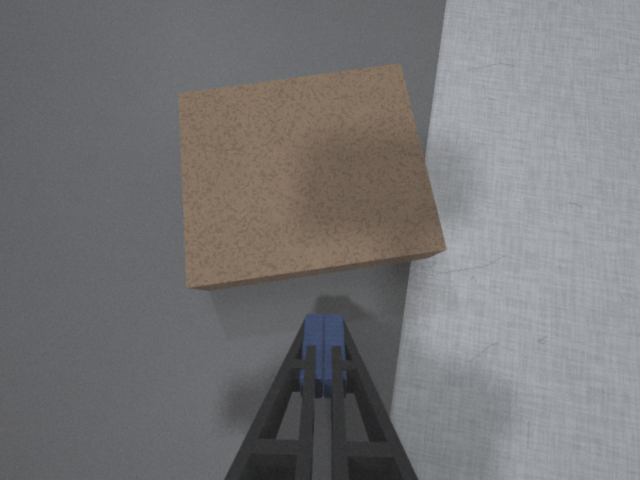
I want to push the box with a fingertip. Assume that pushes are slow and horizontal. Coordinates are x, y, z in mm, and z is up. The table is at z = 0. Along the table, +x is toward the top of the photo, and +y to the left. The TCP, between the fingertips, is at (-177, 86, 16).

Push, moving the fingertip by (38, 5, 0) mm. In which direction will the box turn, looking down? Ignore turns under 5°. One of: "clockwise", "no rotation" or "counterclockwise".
no rotation

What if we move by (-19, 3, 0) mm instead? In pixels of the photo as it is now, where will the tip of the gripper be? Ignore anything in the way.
(315, 377)

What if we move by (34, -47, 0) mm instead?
(438, 237)

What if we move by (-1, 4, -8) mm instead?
(314, 324)

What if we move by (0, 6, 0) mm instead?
(308, 323)
